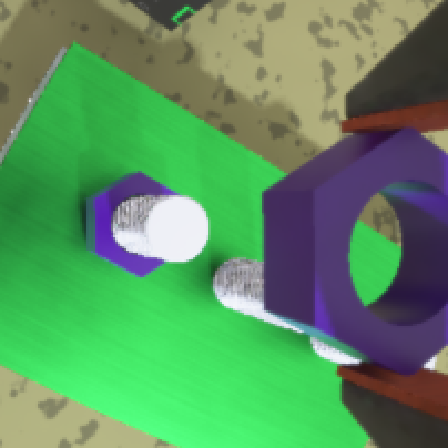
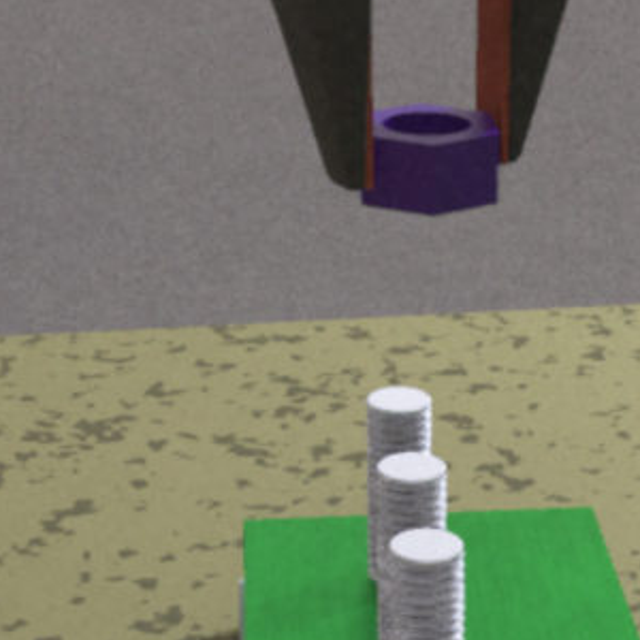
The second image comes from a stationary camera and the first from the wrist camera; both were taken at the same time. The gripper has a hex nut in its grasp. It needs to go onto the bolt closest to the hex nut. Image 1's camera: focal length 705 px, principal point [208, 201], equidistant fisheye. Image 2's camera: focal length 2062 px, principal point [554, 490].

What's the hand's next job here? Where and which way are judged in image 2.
It's lined up and straight, so guide it straight on.
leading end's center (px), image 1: [350, 246]
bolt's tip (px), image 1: [178, 229]
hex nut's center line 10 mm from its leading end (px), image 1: [393, 251]
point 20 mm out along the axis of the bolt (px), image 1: [207, 232]
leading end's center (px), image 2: [426, 193]
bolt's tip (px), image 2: [426, 544]
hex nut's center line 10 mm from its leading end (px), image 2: [426, 142]
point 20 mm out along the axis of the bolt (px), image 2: [426, 455]
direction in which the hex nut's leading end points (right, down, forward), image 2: [-0.03, 0.90, 0.42]
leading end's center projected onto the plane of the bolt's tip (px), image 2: [426, 544]
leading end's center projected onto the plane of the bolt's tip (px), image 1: [176, 228]
